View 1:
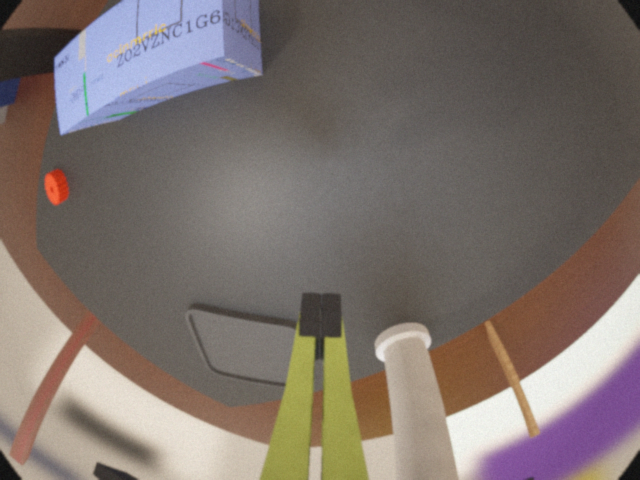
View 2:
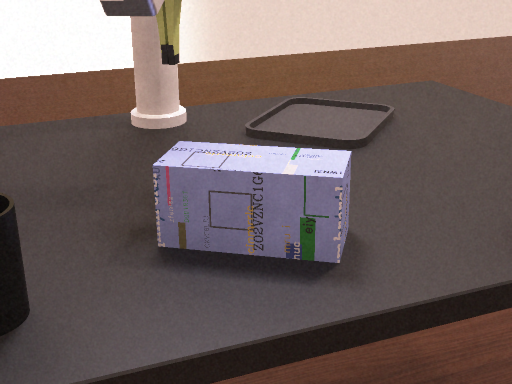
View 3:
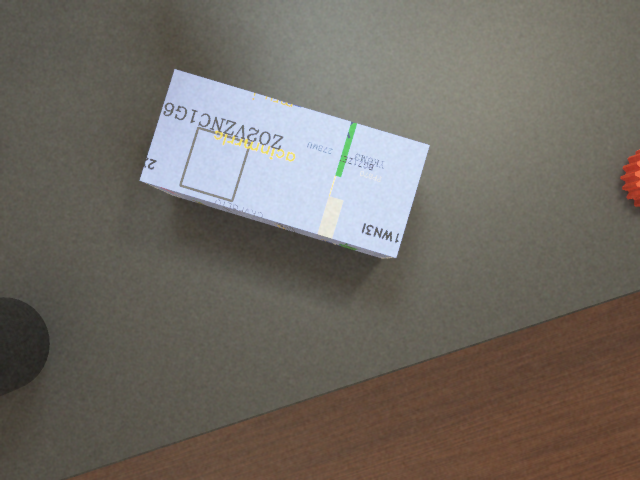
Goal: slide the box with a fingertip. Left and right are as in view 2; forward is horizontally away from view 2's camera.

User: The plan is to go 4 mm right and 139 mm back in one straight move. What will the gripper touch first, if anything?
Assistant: Nothing
